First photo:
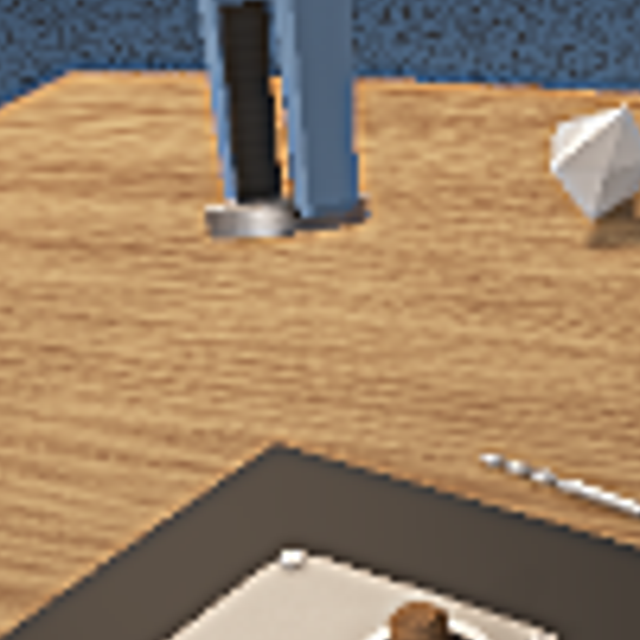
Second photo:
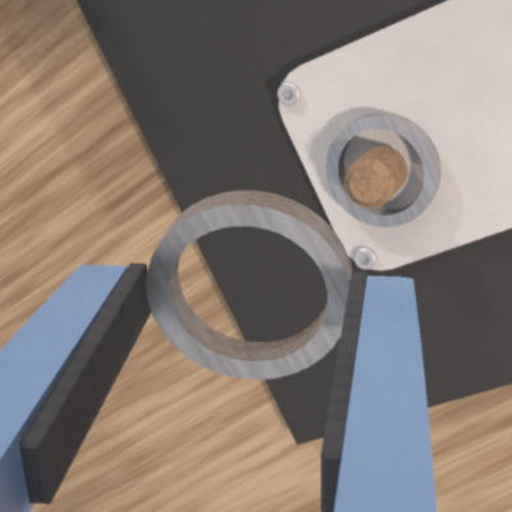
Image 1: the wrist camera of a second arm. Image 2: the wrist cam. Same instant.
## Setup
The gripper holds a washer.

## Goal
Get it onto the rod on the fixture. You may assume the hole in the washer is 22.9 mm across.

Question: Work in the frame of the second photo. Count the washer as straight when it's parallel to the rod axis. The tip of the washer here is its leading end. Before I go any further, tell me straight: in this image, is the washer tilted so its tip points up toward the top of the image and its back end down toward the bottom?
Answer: Yes
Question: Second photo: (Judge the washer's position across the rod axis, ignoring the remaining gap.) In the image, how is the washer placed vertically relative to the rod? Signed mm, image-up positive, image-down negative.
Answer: +11.3 mm
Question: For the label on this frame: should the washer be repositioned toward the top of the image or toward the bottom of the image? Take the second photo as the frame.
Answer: Bottom
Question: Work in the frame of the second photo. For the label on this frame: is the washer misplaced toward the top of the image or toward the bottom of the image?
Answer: Top
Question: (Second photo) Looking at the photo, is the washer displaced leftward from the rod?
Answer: No
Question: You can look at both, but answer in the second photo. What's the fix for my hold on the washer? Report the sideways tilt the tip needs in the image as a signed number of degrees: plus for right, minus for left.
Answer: 13°
